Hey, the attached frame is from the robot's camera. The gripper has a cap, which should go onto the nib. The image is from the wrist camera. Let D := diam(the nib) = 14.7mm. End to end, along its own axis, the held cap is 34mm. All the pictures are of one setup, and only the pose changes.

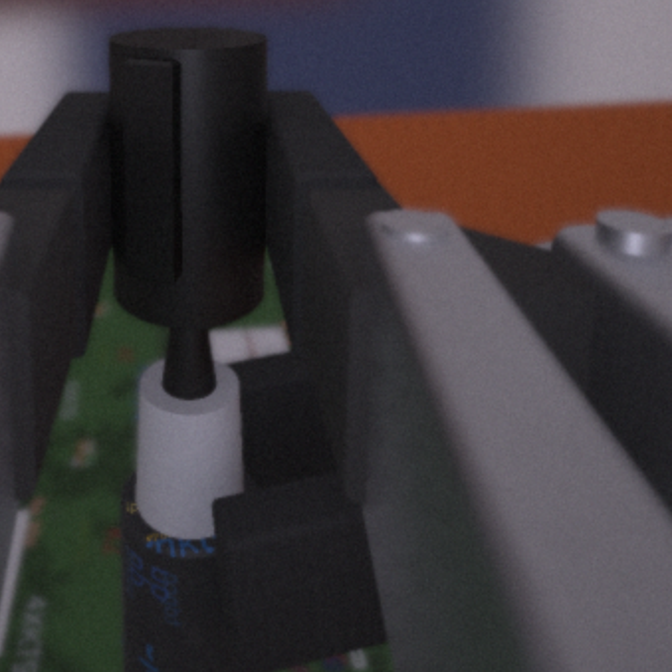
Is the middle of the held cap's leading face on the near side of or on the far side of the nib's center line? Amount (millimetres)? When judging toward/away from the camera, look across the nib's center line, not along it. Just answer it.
0.0 mm
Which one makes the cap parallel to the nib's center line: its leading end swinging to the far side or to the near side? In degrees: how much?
0.0 degrees
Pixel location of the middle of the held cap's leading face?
(188, 290)
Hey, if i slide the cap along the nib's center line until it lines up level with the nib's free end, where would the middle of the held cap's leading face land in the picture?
(188, 304)

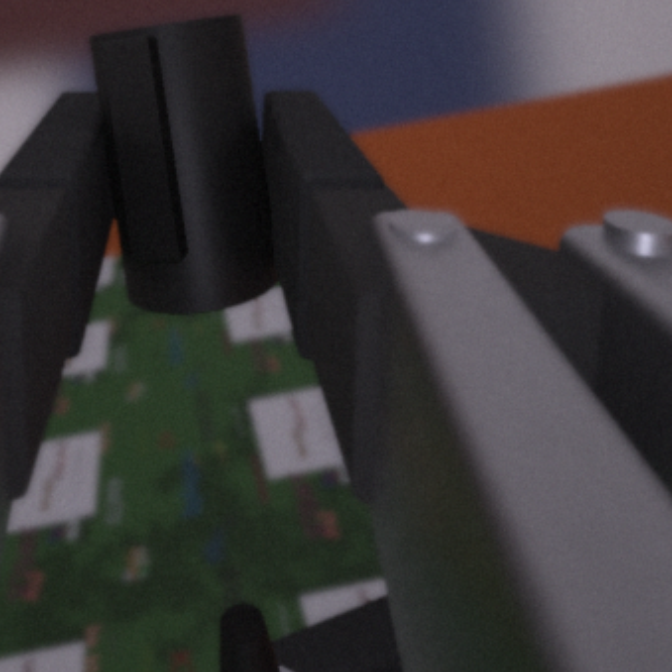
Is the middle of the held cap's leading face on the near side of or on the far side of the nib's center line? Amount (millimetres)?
Far side, 25.7 mm
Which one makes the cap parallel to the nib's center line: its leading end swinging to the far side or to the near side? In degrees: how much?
Far side, 5.6 degrees
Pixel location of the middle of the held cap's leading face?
(203, 284)
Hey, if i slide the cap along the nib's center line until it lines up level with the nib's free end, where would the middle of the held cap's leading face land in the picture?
(226, 447)

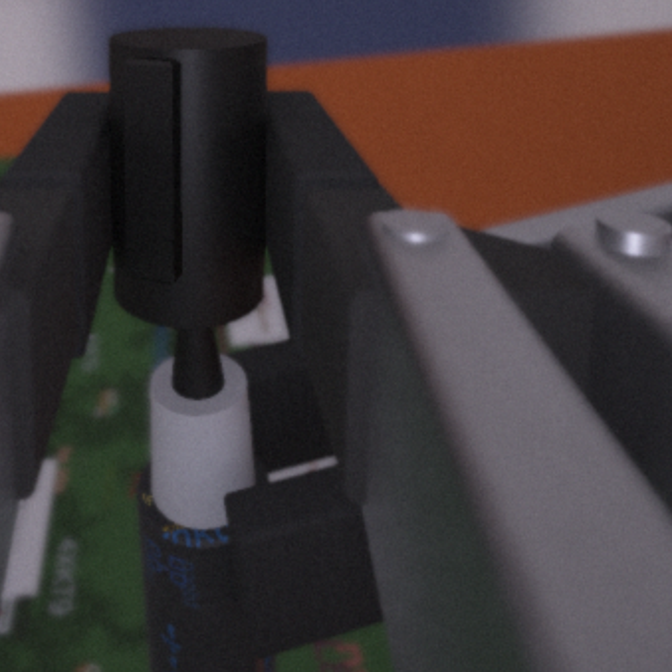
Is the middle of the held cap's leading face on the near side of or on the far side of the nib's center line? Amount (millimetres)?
Near side, 1.6 mm
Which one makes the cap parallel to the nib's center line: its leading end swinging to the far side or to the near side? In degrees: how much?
Far side, 4.0 degrees
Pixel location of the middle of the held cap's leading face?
(188, 290)
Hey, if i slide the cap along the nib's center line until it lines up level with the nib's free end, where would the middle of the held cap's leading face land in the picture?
(190, 316)
